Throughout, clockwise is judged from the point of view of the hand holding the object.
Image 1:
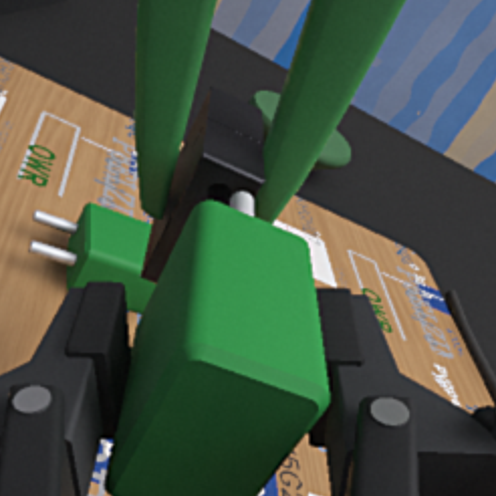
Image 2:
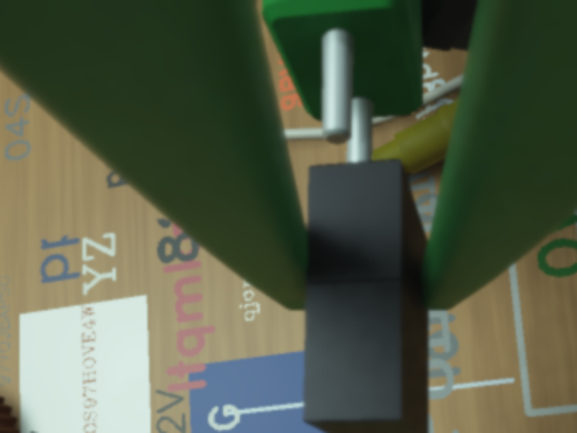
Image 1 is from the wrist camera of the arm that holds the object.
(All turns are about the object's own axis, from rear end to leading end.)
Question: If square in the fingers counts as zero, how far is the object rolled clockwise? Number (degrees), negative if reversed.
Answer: 23.6
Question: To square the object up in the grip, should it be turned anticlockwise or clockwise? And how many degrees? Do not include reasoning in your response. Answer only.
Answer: 23.6° anticlockwise
